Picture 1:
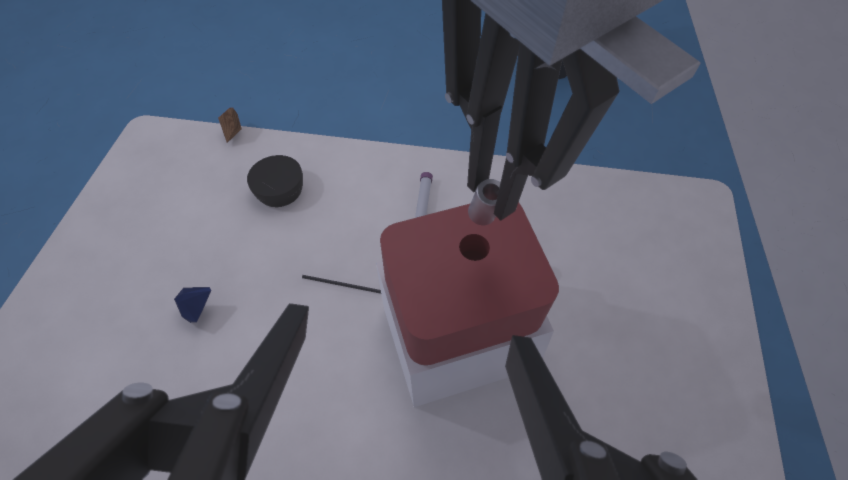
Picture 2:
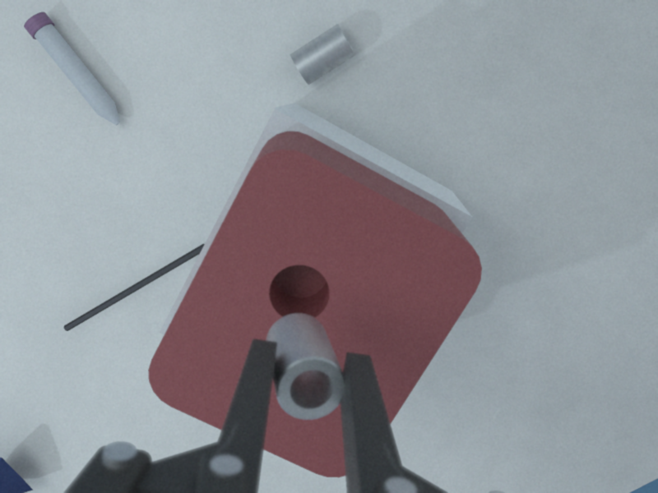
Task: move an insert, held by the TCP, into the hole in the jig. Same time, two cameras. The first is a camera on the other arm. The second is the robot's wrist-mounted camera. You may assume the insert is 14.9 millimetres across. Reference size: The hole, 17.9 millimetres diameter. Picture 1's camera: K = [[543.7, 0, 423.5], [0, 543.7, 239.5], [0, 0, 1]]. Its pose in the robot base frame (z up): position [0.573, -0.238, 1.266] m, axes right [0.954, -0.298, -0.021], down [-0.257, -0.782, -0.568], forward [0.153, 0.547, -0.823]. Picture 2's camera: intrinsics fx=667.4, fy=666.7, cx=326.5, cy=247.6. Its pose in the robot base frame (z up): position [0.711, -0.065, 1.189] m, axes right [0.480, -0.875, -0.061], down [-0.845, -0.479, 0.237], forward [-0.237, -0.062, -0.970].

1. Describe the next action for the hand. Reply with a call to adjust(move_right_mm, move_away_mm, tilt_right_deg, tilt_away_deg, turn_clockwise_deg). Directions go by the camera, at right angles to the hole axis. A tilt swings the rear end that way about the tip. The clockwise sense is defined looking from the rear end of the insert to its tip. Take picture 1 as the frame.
adjust(-0.7, -0.7, -7, 6, 0)
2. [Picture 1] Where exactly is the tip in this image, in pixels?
(481, 212)
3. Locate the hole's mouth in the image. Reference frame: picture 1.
(474, 247)
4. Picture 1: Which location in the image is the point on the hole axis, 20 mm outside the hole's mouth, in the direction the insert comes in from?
(477, 229)
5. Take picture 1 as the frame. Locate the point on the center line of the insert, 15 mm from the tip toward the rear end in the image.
(488, 199)
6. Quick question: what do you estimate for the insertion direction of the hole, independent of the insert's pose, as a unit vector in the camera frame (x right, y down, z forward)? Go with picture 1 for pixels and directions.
[-0.01, 0.50, 0.87]
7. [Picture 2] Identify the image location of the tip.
(296, 341)
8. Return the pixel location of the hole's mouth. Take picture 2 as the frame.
(299, 293)
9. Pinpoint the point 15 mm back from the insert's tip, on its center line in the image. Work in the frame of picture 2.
(305, 370)
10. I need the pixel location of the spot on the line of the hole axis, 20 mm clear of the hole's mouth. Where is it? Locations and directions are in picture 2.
(297, 319)
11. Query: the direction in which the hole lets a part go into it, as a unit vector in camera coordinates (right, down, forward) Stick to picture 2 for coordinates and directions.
[-0.02, -0.28, 0.96]
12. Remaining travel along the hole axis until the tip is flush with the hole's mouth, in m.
0.037 m
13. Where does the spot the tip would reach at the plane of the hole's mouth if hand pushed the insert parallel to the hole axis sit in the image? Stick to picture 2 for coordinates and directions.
(299, 290)
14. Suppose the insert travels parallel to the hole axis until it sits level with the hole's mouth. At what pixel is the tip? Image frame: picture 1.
(475, 246)
